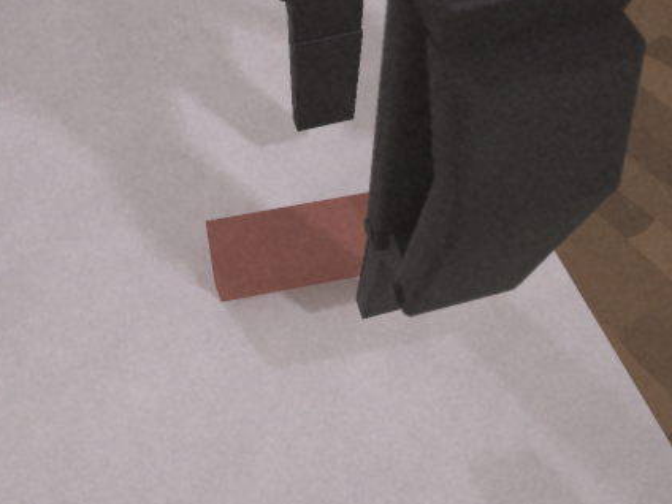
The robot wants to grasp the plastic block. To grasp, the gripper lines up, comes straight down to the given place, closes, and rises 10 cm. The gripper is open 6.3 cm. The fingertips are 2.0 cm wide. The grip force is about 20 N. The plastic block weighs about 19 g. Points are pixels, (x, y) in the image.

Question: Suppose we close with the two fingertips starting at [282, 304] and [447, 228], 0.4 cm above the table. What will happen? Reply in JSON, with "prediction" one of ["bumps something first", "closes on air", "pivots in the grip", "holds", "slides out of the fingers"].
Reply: {"prediction": "bumps something first"}
